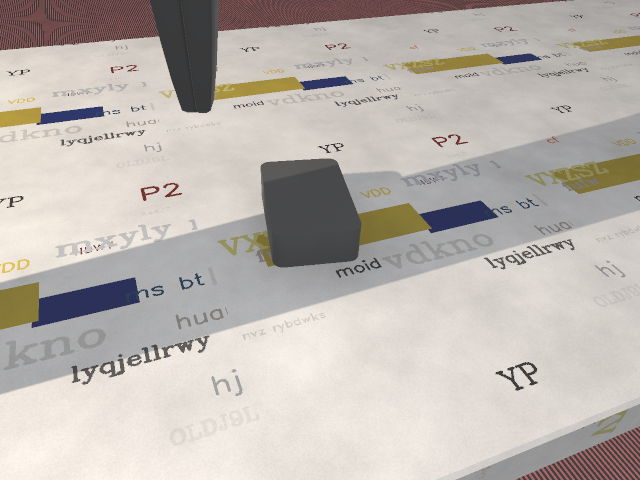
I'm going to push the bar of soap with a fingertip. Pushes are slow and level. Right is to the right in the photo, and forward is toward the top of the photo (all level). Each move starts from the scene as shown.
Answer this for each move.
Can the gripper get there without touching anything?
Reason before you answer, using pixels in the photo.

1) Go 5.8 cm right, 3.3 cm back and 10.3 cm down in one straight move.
Path of the gripper's tip: (198, 108) to (312, 310)
Height above the table: 8.4 cm to -1.9 cm
After 7.3 cm, a finger hits the bar of soap at (272, 230).
Answer: No

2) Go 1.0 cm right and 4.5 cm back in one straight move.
Path of the gripper's tip: (198, 108) to (203, 156)
Height above the table: 8.4 cm to 8.4 cm
Nothing is in the way.
Answer: Yes
